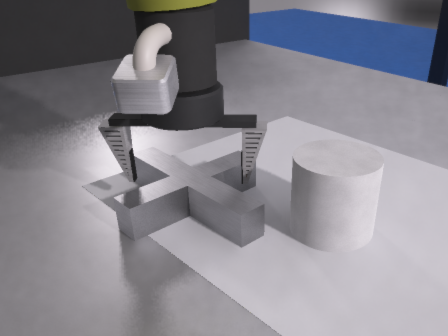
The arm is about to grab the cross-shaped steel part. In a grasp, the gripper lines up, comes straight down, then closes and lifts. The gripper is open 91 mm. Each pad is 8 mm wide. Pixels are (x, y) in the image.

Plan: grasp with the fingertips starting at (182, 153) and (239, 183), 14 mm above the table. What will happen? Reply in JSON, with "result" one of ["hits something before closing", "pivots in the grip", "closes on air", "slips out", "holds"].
{"result": "pivots in the grip"}
